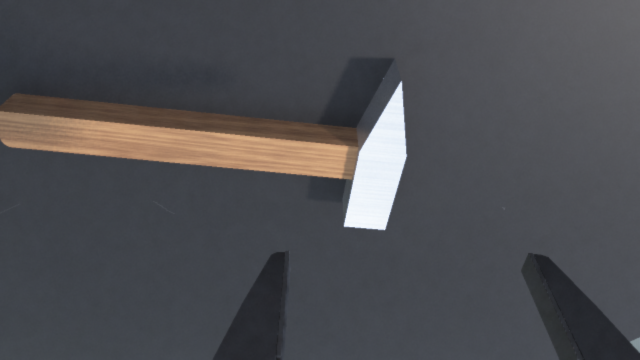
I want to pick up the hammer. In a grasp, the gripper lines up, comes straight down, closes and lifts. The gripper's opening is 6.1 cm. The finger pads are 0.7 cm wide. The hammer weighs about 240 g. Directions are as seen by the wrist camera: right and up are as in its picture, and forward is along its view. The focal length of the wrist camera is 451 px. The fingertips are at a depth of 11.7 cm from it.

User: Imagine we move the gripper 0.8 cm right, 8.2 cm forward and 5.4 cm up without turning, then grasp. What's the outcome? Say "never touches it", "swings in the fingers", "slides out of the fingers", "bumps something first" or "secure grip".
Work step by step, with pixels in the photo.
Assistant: Open fingertips: (320, 103) and (458, 104)
Their height above the table: 0.5 cm
Way in: clear.
The fingers overlap it by 1.6 cm from their tips.
Width at the pads: 1.2 cm
Once gripped, the pads press on it about 15° from head-on.
Weight: about 240 g
Center of mass: (353, 160), 3.0 cm horizontally from the middle of where it's gripped
The pads can hold that.
Answer: secure grip

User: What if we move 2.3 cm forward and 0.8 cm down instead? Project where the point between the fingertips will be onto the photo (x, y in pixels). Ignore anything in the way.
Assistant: (392, 273)
